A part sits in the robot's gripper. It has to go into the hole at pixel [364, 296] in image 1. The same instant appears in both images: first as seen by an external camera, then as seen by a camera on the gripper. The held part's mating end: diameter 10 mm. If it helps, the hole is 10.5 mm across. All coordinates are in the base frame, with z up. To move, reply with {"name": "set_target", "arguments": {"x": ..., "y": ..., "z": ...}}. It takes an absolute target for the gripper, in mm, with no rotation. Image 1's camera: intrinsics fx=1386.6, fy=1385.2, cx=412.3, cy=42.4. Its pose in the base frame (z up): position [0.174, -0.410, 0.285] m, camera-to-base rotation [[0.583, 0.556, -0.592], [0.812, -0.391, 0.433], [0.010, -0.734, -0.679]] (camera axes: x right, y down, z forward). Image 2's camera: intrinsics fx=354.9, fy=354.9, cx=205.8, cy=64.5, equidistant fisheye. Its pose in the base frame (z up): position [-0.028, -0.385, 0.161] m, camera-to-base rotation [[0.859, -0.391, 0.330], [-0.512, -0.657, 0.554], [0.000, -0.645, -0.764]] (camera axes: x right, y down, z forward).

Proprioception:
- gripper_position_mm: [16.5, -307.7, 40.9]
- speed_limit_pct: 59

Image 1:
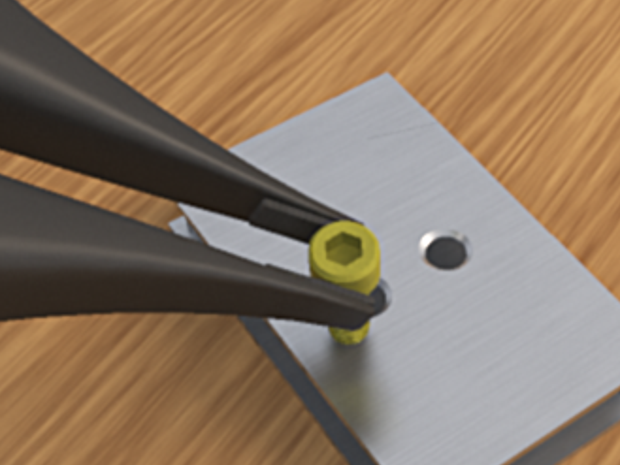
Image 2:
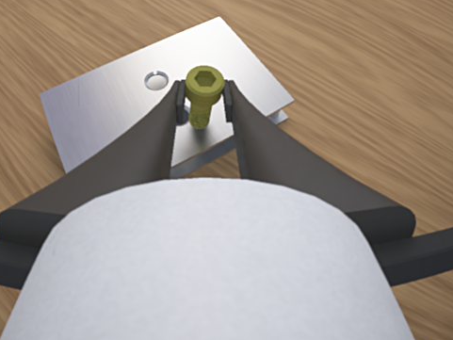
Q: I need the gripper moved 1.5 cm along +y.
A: {"name": "set_target", "arguments": {"x": 16.5, "y": -292.7, "z": 40.9}}
